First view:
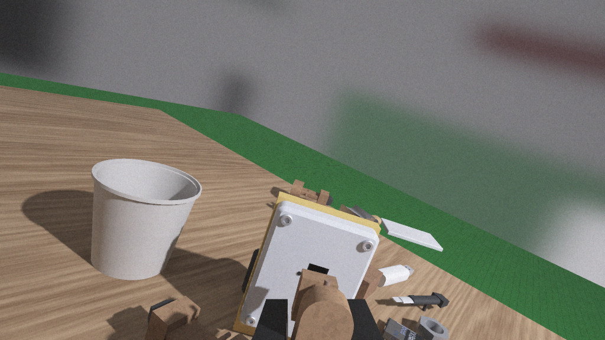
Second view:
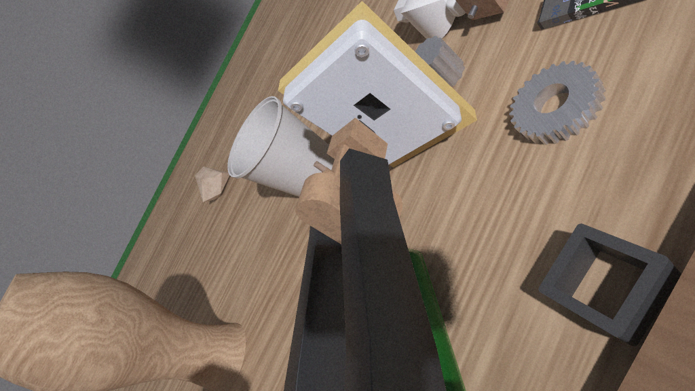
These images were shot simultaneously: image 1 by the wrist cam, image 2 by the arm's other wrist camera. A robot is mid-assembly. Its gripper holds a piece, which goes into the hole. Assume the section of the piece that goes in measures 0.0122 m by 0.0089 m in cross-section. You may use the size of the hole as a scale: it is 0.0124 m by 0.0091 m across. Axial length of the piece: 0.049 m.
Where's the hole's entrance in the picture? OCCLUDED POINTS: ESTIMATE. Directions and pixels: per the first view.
[314, 277]
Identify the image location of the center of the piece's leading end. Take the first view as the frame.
[313, 286]
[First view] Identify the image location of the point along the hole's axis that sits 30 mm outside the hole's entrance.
[317, 319]
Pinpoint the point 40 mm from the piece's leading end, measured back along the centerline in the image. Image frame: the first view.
[317, 336]
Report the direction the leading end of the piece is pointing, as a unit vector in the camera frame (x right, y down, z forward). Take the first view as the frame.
[0.00, -0.06, 1.00]
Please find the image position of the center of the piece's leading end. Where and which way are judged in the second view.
[362, 129]
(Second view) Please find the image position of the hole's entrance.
[372, 107]
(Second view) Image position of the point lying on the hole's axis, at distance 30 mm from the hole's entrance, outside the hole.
[373, 161]
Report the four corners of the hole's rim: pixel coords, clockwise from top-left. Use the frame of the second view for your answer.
[354, 105], [369, 93], [389, 109], [374, 119]
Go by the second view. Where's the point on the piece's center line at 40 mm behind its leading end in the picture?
[343, 205]
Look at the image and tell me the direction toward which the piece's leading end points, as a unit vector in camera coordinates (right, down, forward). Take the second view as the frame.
[0.19, -0.78, 0.60]
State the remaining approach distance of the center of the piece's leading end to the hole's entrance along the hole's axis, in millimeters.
13.5 mm
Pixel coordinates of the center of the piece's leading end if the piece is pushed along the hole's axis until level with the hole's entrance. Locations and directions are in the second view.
[362, 106]
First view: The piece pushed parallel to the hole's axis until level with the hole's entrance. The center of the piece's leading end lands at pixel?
[312, 270]
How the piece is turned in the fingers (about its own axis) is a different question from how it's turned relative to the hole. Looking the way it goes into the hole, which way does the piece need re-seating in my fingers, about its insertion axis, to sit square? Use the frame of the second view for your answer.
Counterclockwise
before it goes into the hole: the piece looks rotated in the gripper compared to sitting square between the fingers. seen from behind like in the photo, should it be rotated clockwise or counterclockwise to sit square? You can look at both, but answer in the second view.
counterclockwise
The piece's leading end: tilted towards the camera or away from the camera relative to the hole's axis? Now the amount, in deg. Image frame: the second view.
Away, 5°
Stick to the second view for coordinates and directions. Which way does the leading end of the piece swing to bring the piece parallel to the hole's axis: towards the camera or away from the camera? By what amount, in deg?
Towards, 5°
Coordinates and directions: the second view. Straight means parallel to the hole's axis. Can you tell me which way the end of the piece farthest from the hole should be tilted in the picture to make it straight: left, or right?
Right
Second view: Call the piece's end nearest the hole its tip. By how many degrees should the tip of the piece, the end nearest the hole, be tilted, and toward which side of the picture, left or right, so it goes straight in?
10° to the left
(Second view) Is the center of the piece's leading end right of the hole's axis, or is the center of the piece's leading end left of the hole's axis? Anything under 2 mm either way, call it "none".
Left
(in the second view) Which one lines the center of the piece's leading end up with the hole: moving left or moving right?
Right
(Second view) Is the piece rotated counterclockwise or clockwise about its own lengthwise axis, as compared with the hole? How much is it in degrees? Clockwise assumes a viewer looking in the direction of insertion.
Counterclockwise, 4°
